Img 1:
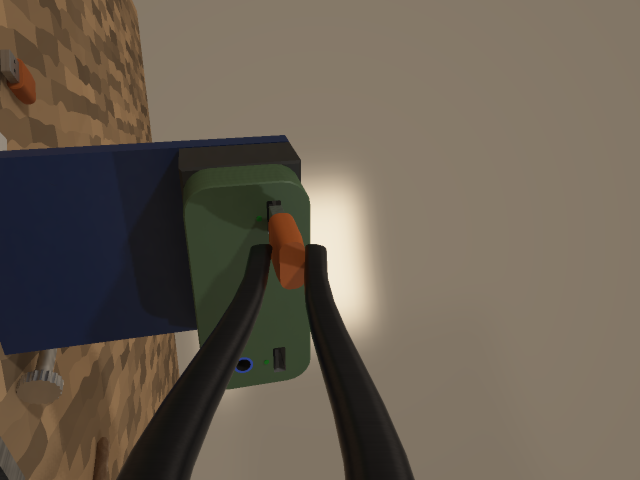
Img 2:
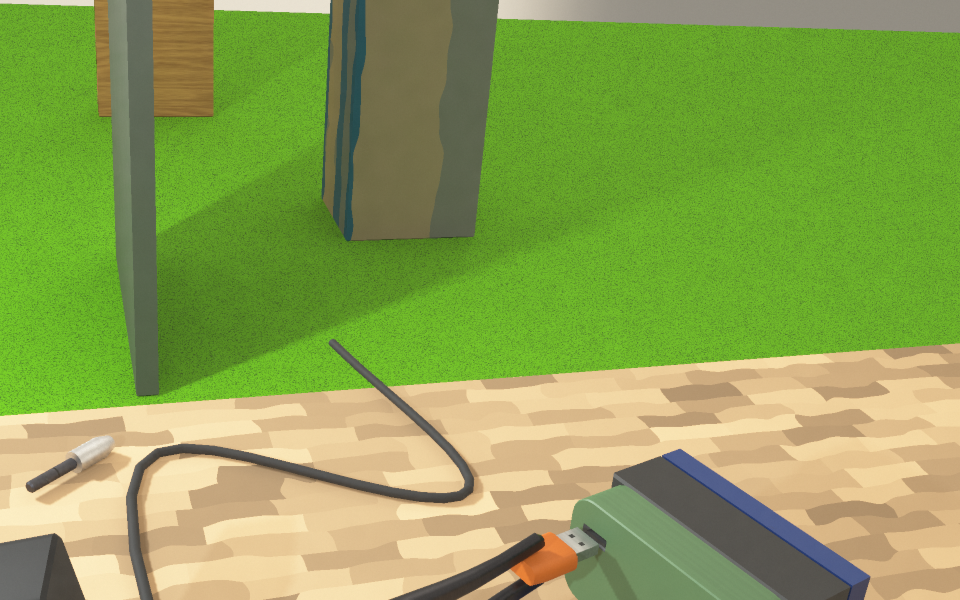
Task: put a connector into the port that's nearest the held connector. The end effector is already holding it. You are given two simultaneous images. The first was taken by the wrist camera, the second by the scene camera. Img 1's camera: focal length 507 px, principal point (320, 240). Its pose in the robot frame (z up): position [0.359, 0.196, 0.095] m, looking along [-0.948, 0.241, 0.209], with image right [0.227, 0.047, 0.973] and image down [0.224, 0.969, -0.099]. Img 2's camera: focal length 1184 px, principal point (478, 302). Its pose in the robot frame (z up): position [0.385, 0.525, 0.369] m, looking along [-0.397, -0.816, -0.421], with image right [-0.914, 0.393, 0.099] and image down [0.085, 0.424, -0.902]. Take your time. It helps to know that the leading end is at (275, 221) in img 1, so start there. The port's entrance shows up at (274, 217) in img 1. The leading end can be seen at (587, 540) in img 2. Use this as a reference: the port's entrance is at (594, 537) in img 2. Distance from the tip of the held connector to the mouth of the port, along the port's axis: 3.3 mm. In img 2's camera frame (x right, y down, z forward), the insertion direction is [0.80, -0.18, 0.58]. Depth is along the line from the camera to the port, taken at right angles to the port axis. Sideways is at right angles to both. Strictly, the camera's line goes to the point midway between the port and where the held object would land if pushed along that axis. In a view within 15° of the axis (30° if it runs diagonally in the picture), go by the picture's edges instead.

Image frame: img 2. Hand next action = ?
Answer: It's lined up and straight, so push it straight in.

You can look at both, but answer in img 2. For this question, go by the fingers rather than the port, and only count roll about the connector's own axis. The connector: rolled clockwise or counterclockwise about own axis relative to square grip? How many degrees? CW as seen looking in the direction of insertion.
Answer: 0°
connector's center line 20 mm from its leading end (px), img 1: (285, 248)
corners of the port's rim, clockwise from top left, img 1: (266, 201), (280, 200), (281, 232), (267, 233)
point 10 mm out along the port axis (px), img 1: (278, 229)
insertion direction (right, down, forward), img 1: [-0.23, -0.44, 0.87]
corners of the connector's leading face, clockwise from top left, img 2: (577, 526), (599, 544), (598, 554), (575, 536)
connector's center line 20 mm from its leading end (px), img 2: (545, 557)
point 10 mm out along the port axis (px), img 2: (573, 545)
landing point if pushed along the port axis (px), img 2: (594, 537)
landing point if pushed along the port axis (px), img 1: (274, 217)

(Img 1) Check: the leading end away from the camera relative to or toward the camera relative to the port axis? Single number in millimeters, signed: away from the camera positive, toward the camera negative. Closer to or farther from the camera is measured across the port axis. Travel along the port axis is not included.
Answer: +0.1

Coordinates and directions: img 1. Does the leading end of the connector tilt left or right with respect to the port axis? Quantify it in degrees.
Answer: 0°
